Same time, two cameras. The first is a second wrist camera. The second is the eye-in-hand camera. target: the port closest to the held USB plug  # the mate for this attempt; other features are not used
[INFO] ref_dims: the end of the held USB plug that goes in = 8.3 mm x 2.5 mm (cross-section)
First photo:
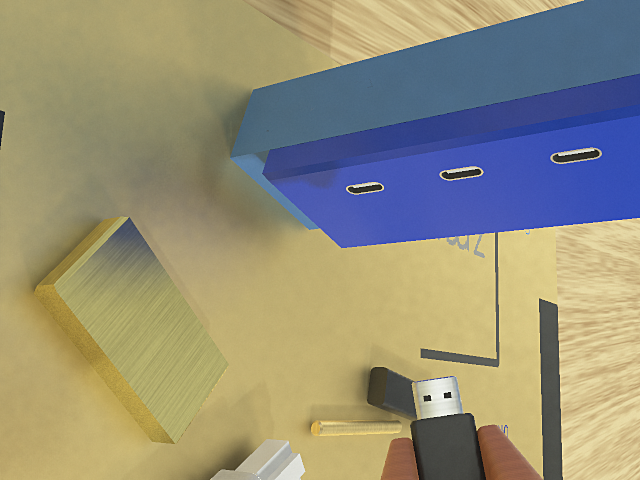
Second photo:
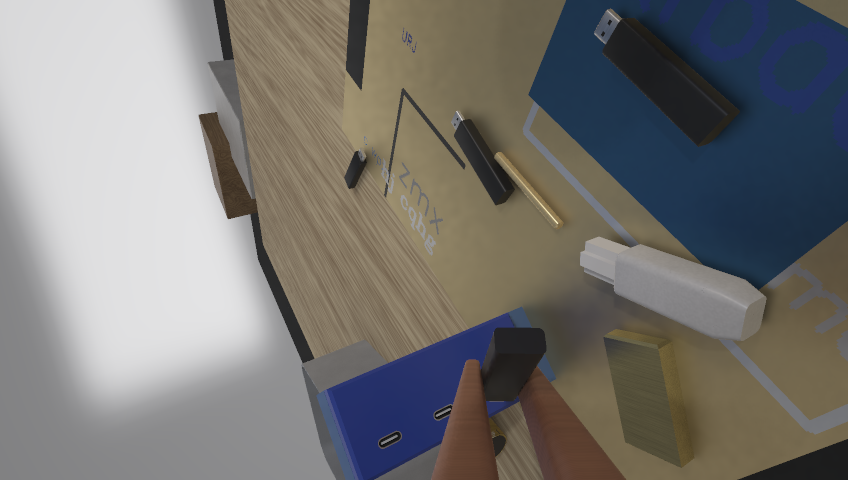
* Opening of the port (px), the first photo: x=461, y=173
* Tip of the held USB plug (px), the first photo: x=434, y=379
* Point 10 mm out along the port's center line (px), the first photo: x=454, y=214
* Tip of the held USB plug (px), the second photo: x=492, y=397
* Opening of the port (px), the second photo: x=444, y=412
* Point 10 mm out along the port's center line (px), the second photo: x=454, y=411
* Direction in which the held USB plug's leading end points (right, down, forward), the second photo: [0.00, 0.55, 0.84]
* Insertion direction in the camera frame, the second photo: [-0.33, 0.37, 0.87]
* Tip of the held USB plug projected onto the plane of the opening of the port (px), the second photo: x=441, y=405
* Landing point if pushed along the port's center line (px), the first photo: x=466, y=180
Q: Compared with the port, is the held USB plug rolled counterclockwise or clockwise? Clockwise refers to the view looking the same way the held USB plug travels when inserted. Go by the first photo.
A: Clockwise
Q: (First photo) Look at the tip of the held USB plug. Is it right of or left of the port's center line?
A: Right
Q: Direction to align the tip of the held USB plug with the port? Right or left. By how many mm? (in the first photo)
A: 1.2 mm left
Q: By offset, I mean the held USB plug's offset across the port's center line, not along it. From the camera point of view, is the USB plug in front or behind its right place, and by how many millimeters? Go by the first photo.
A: Behind, 2.2 mm
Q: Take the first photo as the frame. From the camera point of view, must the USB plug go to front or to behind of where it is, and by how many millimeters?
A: To front, 2.2 mm
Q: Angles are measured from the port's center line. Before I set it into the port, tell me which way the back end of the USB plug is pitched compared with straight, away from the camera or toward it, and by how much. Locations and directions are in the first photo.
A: Away from the camera by 9°
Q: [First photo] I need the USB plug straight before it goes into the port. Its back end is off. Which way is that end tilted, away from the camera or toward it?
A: Away from the camera.
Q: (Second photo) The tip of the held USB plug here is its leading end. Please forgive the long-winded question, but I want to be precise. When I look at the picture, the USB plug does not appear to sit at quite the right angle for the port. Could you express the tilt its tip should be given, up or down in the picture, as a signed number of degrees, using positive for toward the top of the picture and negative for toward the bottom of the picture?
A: +13°
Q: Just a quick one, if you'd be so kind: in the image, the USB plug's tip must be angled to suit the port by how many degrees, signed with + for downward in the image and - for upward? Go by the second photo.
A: -13°
